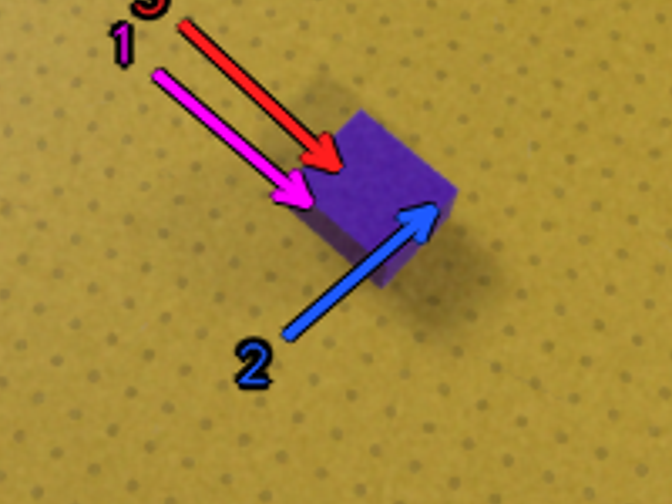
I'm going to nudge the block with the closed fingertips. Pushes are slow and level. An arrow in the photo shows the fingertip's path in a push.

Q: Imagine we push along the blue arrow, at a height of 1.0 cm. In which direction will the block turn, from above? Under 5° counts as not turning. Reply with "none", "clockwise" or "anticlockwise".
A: anticlockwise
